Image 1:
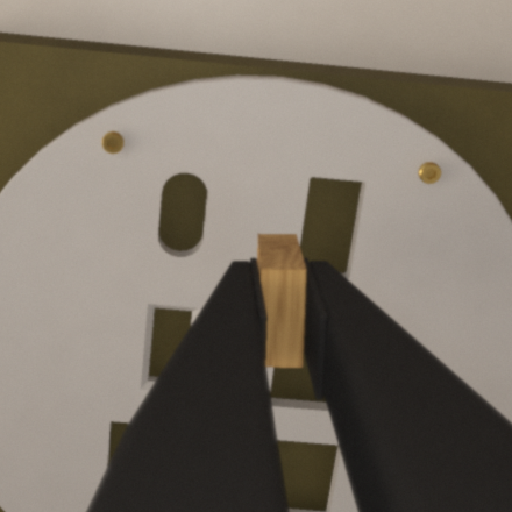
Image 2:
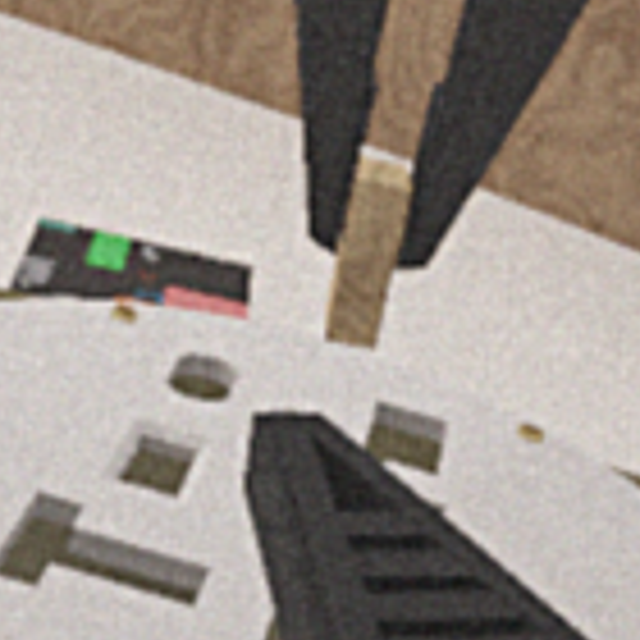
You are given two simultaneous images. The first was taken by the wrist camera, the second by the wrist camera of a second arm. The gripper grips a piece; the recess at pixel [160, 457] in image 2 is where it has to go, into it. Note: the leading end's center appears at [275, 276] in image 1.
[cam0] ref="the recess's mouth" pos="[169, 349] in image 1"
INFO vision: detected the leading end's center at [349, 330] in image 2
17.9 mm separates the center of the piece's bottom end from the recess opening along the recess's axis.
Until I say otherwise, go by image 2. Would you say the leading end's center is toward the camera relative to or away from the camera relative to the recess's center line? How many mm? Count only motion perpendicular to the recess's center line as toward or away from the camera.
29.1 mm away

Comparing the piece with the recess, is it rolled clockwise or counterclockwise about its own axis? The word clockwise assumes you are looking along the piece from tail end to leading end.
counterclockwise

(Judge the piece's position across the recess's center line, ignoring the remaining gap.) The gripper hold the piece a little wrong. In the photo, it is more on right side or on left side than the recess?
Right side

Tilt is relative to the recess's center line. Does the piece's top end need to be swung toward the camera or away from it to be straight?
The top end needs to be swung toward the camera.

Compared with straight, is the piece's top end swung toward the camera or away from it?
The top end is swung away from the camera.

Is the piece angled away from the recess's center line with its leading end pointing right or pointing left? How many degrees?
2.9° right

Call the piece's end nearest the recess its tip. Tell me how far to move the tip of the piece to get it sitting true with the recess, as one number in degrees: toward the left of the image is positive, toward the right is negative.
2.9°
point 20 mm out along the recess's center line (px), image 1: [166, 389]
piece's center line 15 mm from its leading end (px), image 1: [279, 298]
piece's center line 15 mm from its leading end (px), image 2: [367, 243]
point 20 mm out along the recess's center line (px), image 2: [189, 341]
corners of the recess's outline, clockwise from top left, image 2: [144, 423], [203, 441], [177, 494], [114, 475]
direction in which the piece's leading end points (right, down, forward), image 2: [-0.13, 0.92, 0.38]
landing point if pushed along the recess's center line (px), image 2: [322, 427]
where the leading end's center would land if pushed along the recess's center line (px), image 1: [269, 248]

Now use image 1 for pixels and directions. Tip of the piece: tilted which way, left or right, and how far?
2.4° to the right

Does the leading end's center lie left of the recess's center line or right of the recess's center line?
right

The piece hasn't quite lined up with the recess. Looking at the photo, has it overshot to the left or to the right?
It has overshot to the right.
